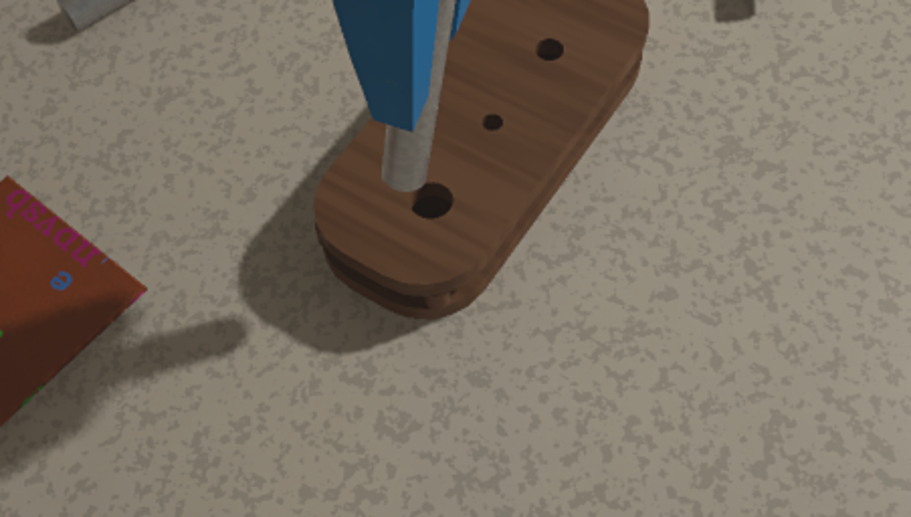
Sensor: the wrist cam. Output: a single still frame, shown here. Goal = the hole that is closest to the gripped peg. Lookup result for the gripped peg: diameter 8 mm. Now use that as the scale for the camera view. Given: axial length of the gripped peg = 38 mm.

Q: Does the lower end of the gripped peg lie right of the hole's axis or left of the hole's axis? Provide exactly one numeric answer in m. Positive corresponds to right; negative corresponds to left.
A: -0.0047
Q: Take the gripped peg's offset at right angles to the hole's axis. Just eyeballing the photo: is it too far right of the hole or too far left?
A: It's too far left.
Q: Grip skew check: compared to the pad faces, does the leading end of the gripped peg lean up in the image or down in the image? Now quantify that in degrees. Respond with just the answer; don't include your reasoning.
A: 19 degrees down
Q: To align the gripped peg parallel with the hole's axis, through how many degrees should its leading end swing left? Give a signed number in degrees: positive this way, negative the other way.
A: -10
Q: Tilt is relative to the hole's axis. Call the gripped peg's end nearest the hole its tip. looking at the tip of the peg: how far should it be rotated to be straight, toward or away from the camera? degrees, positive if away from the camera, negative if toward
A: +11°
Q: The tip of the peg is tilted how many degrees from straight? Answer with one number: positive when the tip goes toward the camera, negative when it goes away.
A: +11°
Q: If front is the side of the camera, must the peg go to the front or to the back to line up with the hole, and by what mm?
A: To the back, 5.7 mm.
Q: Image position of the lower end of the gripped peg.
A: (403, 175)
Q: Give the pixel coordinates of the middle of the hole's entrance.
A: (431, 200)
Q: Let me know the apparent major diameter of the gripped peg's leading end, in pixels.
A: 45
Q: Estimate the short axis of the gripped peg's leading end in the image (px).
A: 31
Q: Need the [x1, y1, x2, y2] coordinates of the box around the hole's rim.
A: [409, 182, 453, 218]
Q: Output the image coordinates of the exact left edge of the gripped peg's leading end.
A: (381, 174)
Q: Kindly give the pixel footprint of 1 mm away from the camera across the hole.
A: 4.2
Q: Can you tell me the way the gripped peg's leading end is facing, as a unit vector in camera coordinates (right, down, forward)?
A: [-0.11, 0.58, 0.80]
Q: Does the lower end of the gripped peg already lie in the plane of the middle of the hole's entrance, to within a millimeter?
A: No
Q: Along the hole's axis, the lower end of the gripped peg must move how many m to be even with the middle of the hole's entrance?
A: 0.0162 m
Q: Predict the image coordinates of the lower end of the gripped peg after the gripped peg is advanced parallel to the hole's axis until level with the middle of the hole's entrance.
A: (409, 227)
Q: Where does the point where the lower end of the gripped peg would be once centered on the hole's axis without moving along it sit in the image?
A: (427, 147)
